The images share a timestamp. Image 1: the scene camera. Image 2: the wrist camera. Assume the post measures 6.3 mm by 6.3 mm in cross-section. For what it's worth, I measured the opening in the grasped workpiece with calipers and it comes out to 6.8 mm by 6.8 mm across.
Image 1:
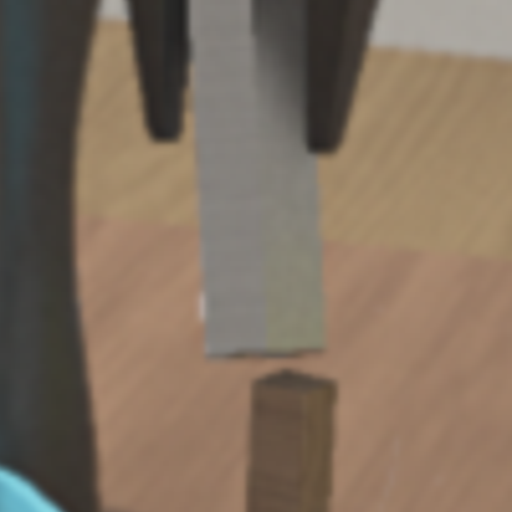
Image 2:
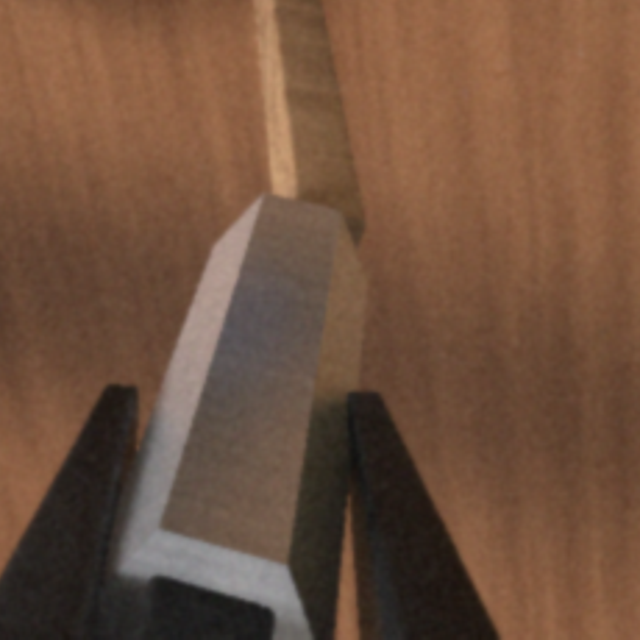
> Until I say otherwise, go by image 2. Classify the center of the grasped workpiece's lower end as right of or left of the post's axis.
Left
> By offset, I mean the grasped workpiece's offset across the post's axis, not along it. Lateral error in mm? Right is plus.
-3.0 mm
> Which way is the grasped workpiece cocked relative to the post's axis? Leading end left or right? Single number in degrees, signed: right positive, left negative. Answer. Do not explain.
9
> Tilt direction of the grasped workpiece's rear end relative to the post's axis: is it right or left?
Left
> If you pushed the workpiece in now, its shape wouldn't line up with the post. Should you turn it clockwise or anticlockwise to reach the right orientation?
Turn it clockwise.
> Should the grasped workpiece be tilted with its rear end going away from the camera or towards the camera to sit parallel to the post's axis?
Away
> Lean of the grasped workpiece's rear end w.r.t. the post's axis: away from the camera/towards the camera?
Towards
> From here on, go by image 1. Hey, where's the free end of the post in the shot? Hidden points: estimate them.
[294, 381]
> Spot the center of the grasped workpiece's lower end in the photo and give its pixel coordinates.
[265, 356]
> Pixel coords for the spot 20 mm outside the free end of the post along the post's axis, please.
[305, 177]
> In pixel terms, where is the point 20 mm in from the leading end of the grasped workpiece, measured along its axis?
[255, 147]
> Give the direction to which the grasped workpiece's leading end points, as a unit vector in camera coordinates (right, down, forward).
[0.05, 1.00, 0.09]
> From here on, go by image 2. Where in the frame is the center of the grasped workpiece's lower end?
[290, 263]
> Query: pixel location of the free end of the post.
[322, 243]
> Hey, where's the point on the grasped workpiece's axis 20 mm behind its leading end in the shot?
[257, 406]
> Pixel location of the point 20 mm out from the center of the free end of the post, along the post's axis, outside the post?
[352, 443]
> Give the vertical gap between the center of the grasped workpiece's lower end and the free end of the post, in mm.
2.1
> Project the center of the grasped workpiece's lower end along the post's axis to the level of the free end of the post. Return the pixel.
[288, 245]
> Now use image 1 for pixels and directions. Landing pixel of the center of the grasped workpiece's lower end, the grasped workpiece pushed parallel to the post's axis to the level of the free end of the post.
[264, 377]
